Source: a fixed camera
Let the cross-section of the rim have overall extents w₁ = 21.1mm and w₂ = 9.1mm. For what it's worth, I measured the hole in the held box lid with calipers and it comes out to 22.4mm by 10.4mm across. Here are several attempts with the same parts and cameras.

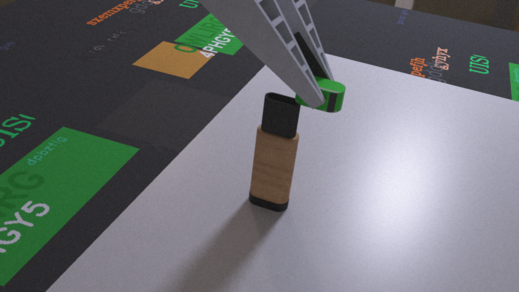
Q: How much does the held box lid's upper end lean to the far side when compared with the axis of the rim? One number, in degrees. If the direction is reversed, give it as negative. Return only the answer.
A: 0

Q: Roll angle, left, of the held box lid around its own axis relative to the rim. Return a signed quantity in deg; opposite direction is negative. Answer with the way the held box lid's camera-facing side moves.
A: 0

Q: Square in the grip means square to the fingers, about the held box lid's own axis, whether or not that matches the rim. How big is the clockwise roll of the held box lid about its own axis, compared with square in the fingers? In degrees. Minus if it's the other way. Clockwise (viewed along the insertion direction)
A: 0

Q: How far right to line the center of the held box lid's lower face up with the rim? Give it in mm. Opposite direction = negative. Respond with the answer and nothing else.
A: -20

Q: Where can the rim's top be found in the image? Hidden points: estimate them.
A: (282, 98)

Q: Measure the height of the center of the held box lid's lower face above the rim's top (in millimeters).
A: 3

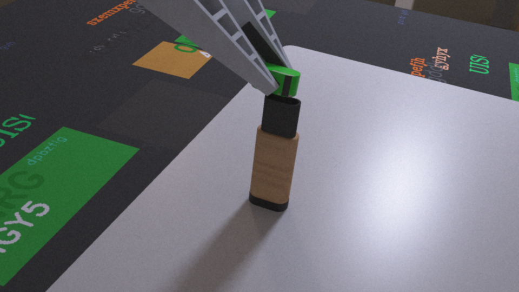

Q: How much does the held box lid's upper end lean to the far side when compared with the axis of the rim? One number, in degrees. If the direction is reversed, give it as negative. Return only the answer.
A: 10

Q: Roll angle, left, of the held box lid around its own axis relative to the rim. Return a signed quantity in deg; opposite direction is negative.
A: 0

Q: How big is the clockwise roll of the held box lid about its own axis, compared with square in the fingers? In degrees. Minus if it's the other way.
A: 0

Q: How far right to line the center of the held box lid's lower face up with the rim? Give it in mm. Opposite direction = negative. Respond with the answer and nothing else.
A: 6

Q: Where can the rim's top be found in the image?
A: (282, 98)

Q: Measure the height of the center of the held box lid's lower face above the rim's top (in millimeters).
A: 4

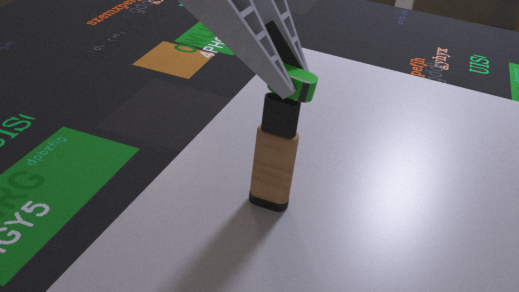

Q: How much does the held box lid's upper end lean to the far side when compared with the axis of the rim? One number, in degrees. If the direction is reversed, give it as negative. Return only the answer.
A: -1

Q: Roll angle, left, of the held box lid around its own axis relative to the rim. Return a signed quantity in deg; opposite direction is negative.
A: -2

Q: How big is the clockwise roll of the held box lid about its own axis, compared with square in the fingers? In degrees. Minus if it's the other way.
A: -4

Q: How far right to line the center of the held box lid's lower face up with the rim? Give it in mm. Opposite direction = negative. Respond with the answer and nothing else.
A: -3

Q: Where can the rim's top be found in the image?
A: (282, 98)

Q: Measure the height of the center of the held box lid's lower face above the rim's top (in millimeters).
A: 5

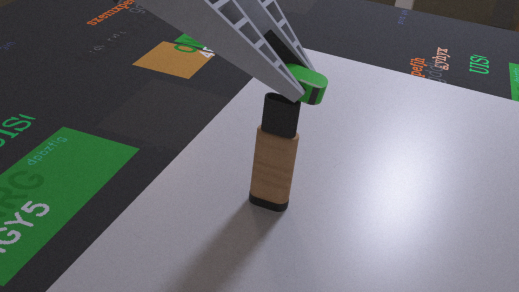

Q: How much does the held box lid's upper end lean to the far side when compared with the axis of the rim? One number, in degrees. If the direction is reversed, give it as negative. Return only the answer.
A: -9

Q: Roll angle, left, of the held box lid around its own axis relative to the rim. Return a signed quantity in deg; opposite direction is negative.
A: -3

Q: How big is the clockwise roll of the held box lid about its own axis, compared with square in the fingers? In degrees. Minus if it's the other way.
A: -4

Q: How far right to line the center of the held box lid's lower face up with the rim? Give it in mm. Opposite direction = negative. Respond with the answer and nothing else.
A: -9

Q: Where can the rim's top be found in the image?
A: (282, 98)

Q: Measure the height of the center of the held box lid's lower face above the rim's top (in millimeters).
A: 5

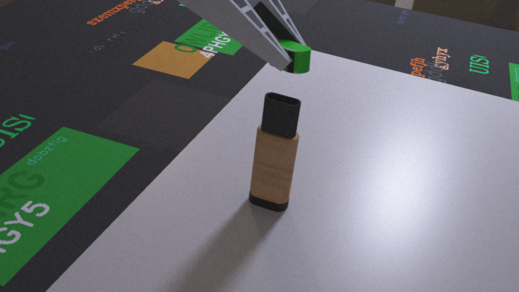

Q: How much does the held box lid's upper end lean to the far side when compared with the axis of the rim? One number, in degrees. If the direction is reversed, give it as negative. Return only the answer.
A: 8

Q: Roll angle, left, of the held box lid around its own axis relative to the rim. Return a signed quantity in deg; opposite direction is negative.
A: 31

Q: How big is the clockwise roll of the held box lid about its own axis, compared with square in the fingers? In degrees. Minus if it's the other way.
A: 31

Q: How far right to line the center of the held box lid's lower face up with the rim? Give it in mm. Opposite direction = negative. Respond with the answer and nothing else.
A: -1

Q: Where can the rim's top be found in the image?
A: (282, 98)

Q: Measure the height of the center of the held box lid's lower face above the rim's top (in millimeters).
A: 17

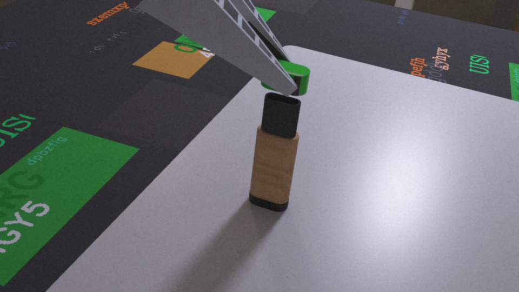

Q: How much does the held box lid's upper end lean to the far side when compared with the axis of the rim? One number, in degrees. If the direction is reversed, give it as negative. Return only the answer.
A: -1

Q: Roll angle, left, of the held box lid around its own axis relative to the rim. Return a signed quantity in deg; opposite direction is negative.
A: 0

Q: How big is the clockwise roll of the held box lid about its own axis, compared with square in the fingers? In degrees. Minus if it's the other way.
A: 22

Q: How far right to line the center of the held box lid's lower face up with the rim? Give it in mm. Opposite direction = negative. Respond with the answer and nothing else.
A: 0

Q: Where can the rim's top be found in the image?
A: (282, 98)

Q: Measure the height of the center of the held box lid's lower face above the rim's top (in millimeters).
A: 7

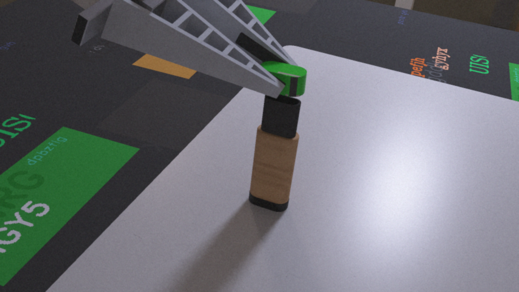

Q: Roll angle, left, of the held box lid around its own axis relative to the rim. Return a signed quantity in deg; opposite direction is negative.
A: 0

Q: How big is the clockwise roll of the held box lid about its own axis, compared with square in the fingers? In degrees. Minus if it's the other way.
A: 1

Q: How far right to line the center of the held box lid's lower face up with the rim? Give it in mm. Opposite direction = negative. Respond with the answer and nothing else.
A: 2

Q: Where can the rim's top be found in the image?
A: (282, 98)

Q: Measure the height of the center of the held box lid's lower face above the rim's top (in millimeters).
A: 5

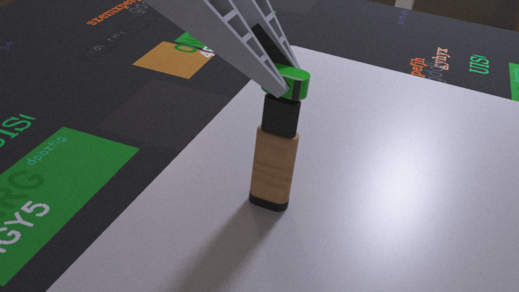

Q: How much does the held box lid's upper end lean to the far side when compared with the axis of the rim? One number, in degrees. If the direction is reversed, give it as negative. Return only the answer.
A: 0

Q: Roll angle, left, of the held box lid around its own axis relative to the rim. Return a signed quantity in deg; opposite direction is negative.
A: 0

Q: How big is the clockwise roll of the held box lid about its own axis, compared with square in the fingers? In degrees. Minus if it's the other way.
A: 0

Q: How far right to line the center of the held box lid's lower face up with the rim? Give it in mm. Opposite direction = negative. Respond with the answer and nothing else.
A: 0

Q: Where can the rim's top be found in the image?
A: (282, 98)

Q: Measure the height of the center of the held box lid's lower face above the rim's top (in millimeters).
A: 5
